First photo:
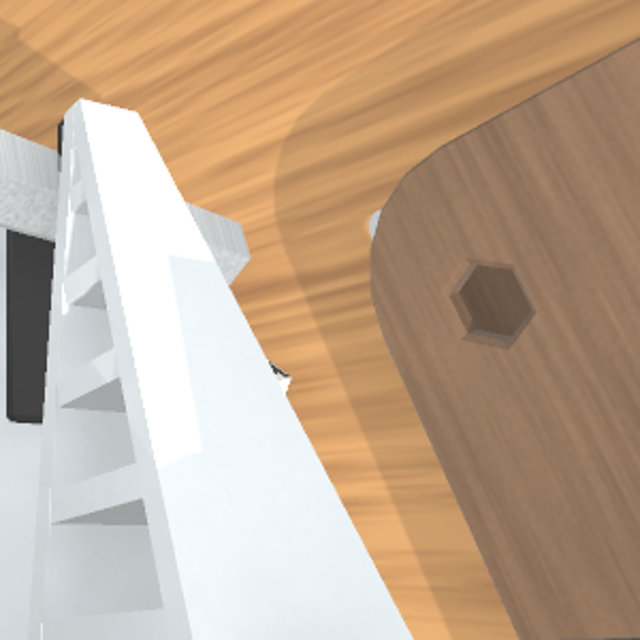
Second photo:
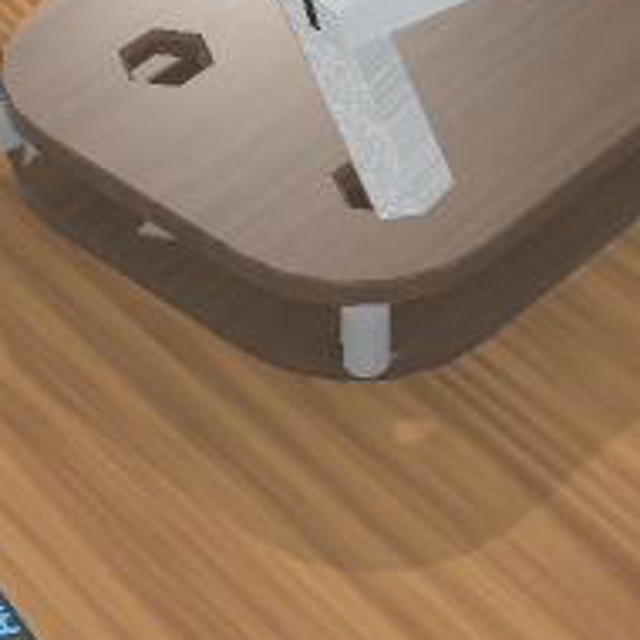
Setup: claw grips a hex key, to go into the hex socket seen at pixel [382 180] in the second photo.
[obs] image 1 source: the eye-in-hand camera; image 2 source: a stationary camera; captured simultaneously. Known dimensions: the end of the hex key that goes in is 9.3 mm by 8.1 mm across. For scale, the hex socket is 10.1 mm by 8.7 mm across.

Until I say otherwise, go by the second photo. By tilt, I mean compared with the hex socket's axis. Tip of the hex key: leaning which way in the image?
Right
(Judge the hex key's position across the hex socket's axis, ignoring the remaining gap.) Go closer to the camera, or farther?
Farther.
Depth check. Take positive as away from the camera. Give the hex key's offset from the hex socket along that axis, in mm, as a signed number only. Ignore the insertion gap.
-25.0
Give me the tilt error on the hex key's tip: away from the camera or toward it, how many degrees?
Toward the camera, 3°
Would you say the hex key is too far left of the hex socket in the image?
No
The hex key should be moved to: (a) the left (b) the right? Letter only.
a
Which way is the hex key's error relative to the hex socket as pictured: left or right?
Right
